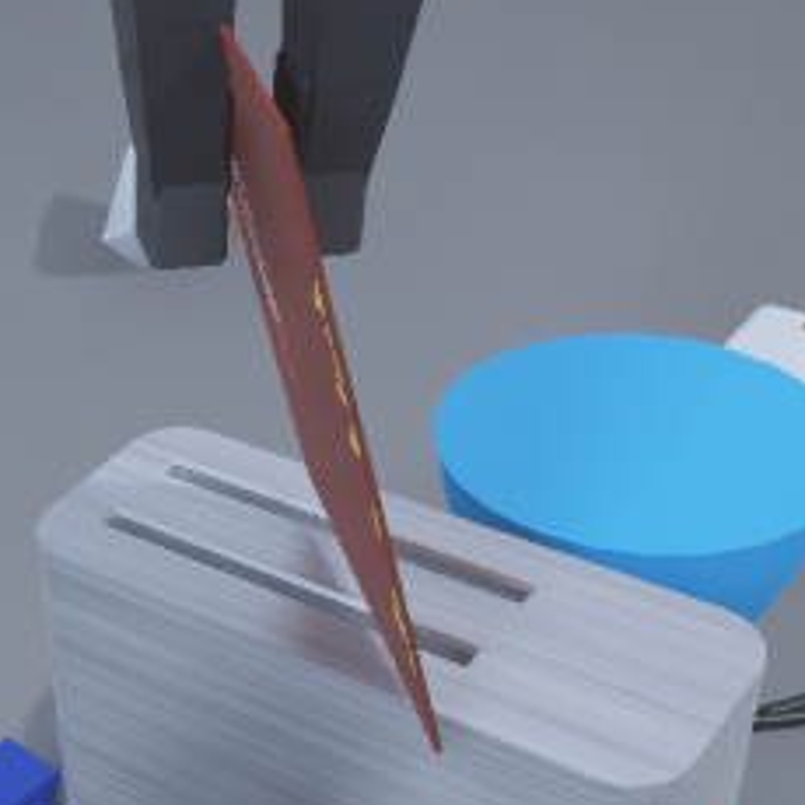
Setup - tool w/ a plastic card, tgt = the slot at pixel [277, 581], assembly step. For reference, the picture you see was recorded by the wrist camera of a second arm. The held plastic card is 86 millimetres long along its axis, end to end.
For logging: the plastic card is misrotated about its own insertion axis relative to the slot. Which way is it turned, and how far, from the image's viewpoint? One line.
clockwise 42.6 degrees

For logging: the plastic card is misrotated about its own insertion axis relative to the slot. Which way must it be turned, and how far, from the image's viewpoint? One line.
counterclockwise 42.6 degrees

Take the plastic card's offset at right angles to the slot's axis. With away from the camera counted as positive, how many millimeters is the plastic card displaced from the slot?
-6.7 mm

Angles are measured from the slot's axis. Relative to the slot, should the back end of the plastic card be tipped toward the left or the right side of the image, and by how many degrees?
Toward the right side, 11.7 degrees

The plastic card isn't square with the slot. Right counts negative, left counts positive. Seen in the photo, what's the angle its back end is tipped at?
11.7°

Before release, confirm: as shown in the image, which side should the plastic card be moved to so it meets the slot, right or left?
Left

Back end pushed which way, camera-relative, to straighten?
Away from the camera.
